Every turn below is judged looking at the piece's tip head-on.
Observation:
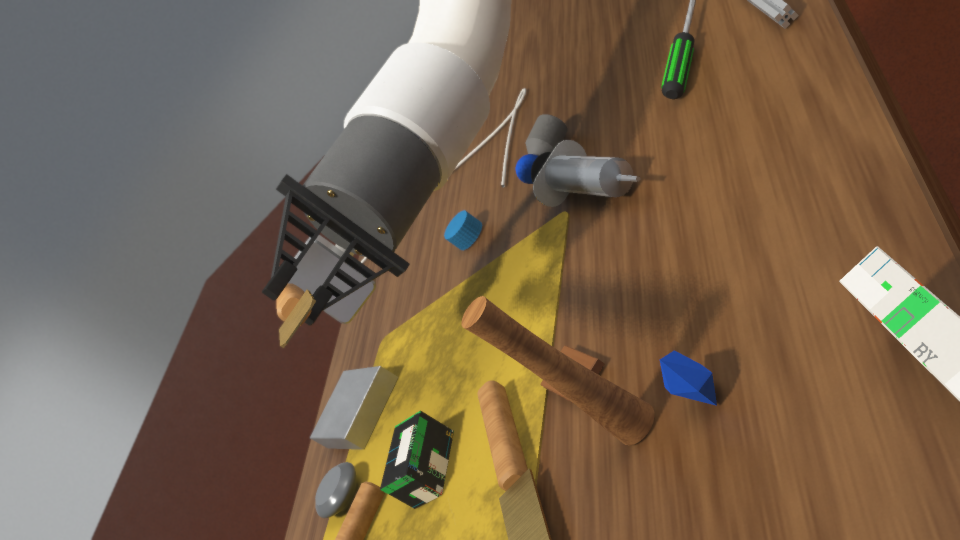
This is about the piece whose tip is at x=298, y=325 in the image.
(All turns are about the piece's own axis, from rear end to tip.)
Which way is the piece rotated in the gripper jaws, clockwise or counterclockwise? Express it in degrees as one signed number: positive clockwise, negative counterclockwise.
-1
